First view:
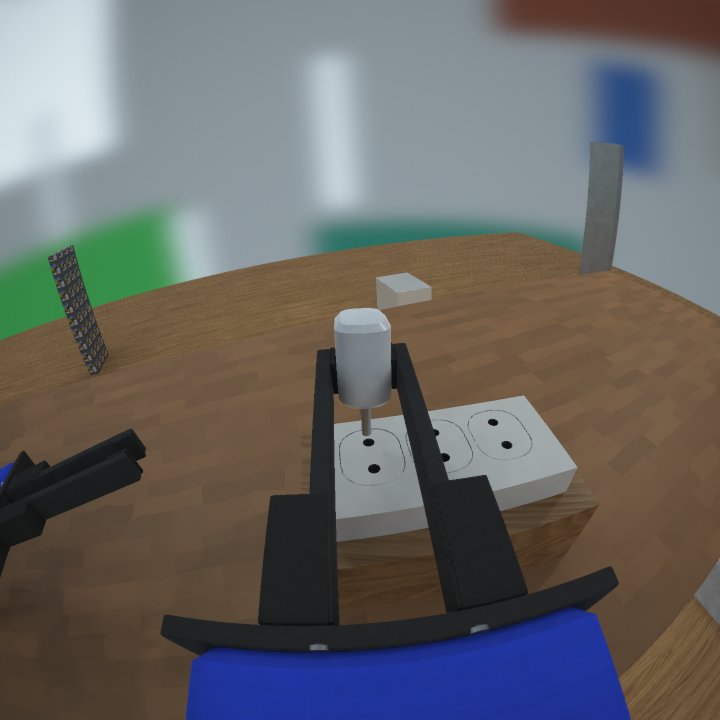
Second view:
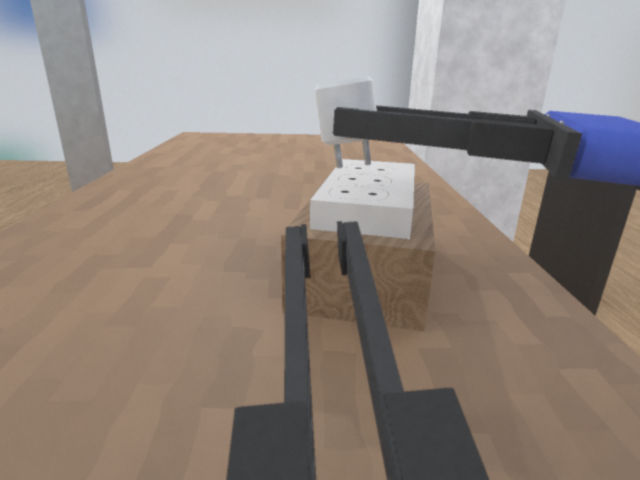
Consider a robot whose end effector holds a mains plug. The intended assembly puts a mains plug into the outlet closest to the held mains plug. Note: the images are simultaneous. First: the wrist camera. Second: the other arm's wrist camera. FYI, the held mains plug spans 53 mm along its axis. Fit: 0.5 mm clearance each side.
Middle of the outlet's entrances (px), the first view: (371, 455)
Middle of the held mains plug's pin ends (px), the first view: (365, 424)
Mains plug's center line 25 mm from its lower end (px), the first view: (363, 376)
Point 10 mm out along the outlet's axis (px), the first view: (370, 441)
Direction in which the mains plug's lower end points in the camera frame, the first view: [0.04, 0.94, 0.35]
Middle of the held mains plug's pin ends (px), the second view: (353, 166)
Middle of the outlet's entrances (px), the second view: (358, 192)
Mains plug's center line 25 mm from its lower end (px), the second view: (349, 127)
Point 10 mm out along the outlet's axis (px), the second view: (359, 178)
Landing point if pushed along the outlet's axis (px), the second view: (352, 193)
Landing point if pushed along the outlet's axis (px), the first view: (367, 450)
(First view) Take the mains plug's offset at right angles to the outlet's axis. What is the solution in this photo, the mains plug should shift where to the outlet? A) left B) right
B
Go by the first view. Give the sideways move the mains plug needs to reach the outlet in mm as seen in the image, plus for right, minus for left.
+1.9 mm
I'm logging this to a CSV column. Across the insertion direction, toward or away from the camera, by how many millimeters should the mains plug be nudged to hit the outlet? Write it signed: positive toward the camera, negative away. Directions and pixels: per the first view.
3.9
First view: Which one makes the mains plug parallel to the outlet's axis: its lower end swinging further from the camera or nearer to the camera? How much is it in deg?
10.8° further
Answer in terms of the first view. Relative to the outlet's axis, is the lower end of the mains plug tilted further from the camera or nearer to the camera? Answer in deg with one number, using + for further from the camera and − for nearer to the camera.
-10.8
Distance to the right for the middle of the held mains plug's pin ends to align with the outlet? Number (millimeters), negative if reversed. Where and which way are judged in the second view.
4.2
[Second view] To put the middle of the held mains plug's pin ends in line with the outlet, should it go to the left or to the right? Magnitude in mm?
4.2 mm right
